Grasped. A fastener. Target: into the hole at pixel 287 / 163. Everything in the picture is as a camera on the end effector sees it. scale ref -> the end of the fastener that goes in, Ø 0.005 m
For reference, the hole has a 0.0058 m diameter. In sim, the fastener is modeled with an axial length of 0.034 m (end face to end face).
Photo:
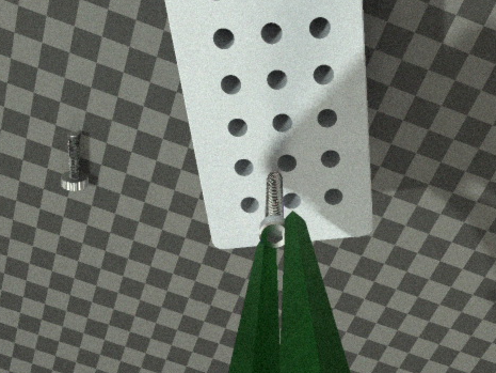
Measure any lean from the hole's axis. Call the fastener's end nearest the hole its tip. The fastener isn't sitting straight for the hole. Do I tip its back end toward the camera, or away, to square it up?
Away
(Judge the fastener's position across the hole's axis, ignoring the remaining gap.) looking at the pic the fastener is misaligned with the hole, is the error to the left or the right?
to the left
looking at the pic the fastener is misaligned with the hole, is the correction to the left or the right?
to the right
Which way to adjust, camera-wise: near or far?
Near.
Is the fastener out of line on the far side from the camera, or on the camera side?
On the far side from the camera, 4.3 mm.
